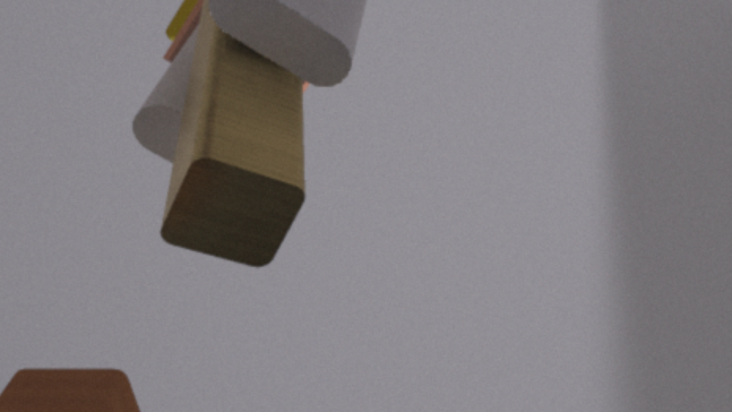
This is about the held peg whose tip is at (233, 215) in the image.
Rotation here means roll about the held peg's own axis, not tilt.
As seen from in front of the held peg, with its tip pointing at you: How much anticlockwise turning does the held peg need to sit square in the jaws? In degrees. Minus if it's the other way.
-7.6
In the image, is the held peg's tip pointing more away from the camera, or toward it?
toward
